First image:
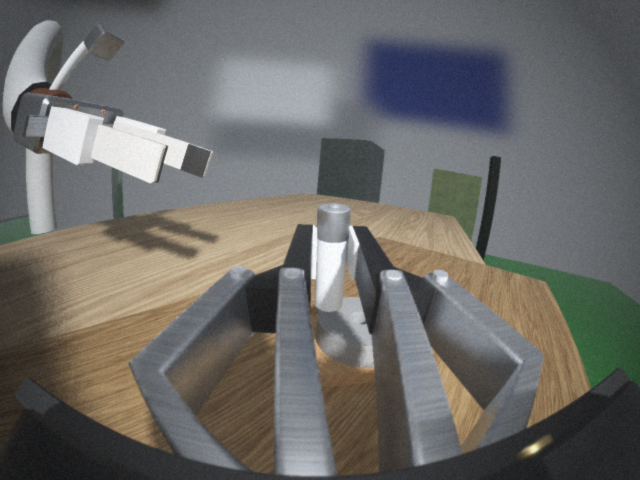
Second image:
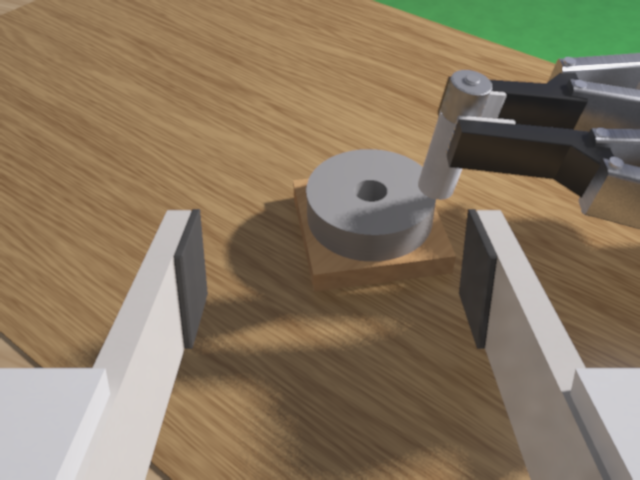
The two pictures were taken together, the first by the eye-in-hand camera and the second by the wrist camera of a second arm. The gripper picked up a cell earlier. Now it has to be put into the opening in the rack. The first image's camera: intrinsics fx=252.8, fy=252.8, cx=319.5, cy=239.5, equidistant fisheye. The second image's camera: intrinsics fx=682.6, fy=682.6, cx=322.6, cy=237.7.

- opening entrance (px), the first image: (360, 317)
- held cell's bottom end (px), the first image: (328, 303)
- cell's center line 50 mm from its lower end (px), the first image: (334, 207)
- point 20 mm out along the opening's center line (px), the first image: (365, 290)
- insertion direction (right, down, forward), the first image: [-0.09, 0.96, 0.26]
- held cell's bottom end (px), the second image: (435, 187)
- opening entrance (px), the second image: (370, 190)
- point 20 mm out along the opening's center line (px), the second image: (373, 154)
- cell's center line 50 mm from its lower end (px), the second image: (471, 81)
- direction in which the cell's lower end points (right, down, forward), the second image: [-0.13, 0.66, 0.74]
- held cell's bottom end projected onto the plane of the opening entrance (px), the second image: (429, 228)
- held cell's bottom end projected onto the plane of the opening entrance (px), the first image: (324, 337)

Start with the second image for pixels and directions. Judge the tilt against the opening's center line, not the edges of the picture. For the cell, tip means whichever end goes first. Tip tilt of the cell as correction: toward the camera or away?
As correction, the tip should be tilted 2° toward the camera.

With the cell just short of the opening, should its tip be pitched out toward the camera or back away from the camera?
Out toward the camera

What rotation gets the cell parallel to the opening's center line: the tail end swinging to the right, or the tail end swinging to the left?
left

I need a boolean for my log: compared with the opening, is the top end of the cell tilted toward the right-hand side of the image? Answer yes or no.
yes

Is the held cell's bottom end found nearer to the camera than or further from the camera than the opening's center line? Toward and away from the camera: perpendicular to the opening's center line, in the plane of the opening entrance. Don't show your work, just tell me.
nearer

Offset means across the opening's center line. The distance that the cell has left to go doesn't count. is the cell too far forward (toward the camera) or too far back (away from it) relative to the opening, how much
too far forward, 20.1 mm

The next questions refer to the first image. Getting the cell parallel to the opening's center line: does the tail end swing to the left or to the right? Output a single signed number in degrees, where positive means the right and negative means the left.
2

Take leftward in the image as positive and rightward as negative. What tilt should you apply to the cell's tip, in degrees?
2°
